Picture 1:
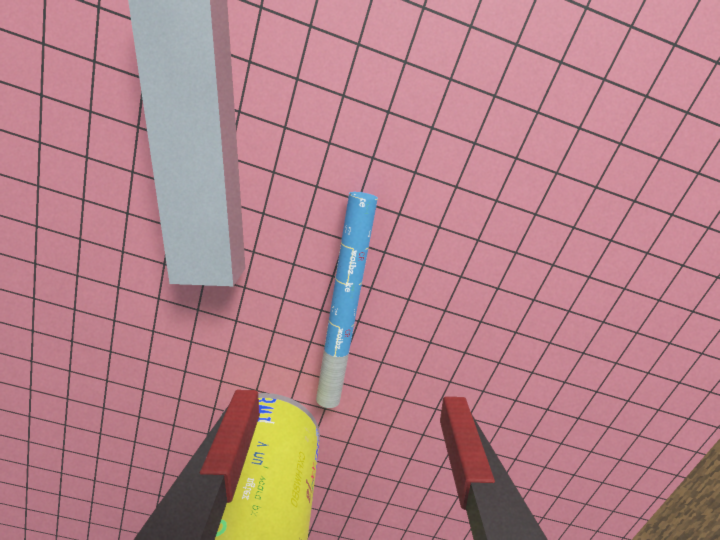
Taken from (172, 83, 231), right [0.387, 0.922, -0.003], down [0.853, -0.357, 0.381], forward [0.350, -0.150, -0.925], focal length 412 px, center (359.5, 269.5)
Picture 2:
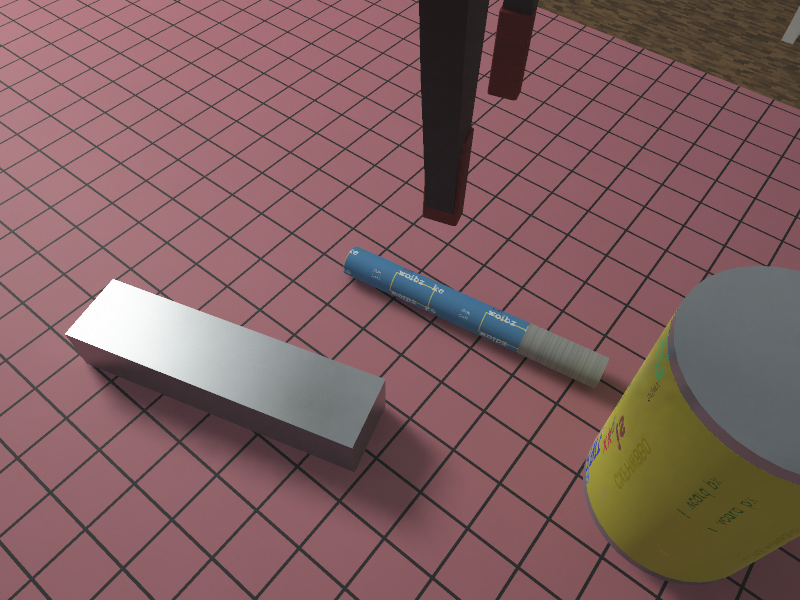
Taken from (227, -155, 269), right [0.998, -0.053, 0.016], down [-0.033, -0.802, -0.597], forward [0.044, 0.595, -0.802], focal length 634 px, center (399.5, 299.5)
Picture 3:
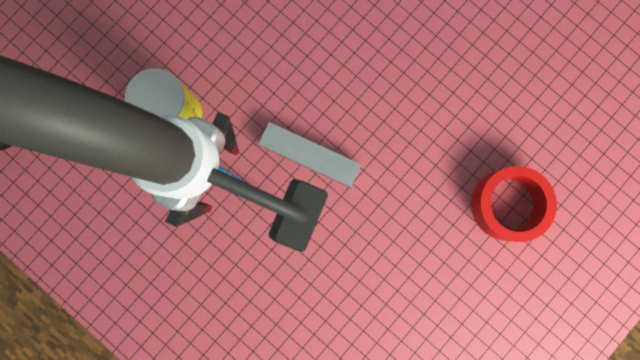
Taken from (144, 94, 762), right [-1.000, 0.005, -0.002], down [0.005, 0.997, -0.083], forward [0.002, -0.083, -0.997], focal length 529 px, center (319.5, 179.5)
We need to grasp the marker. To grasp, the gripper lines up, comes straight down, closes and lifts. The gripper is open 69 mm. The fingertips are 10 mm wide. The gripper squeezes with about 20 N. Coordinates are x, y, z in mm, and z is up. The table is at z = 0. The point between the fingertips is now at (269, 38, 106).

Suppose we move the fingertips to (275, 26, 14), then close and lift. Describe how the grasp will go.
It slips out of the fingers as they lift.

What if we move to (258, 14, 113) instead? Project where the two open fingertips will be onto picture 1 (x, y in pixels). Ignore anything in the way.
(183, 412) and (373, 419)

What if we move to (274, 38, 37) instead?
(292, 321) and (420, 326)

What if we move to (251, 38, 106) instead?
(235, 365) and (424, 371)

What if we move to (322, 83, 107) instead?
(419, 466) and (588, 472)
